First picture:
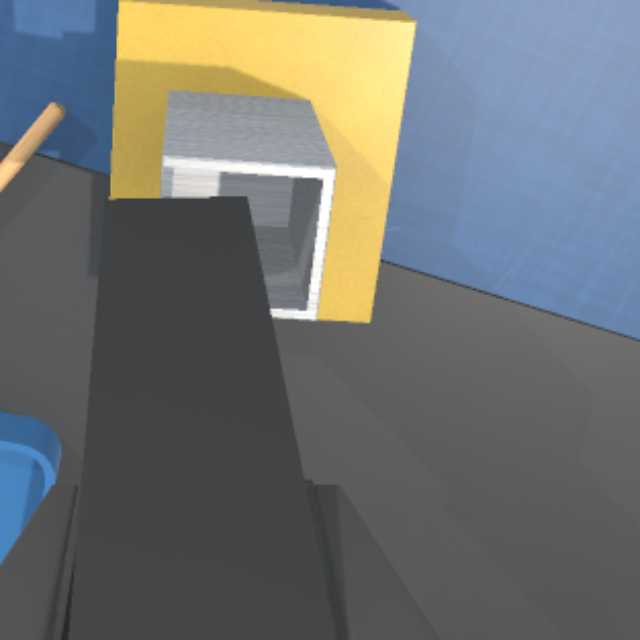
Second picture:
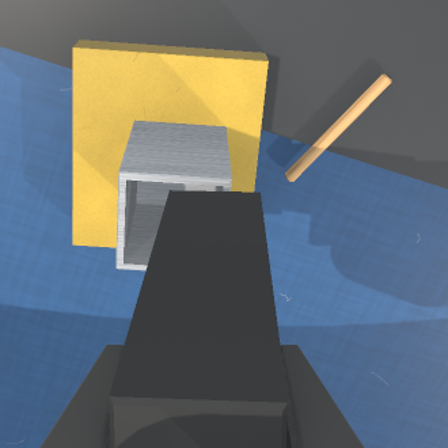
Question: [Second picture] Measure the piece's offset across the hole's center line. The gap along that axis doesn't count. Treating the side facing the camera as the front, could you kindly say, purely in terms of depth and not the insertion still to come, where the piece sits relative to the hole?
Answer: In front of it

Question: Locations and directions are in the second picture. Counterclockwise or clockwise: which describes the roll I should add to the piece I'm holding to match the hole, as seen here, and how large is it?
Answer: Clockwise, 4°.

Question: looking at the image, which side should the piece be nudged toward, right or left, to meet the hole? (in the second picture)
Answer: left

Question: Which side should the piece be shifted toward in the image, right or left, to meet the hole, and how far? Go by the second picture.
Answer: Left, 12.0 mm

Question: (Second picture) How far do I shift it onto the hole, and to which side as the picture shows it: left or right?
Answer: 12.0 mm to the left

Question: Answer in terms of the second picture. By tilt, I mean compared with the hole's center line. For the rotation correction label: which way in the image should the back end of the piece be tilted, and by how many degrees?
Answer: Right, 3°

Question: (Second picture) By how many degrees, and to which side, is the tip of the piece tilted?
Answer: 3° to the right

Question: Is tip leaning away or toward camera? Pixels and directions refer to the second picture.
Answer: away

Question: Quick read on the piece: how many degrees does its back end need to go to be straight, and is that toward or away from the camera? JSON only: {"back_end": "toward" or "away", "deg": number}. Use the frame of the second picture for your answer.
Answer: {"back_end": "away", "deg": 6}

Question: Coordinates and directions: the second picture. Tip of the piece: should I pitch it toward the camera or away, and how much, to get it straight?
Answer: Toward, 6°
